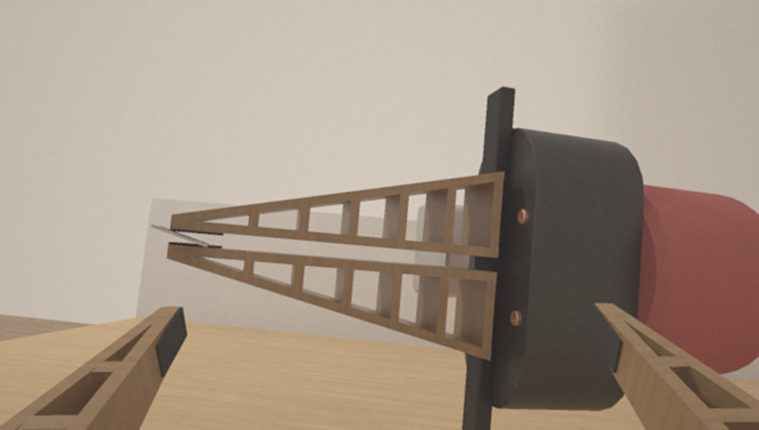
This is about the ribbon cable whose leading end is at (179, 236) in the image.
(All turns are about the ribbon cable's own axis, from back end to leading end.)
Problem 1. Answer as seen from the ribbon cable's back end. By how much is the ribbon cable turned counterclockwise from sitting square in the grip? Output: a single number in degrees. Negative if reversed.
+16

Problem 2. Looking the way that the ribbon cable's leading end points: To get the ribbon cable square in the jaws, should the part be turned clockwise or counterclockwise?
Clockwise

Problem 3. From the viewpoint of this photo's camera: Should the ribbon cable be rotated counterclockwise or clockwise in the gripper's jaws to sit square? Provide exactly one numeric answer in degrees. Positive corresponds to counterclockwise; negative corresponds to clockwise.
+16
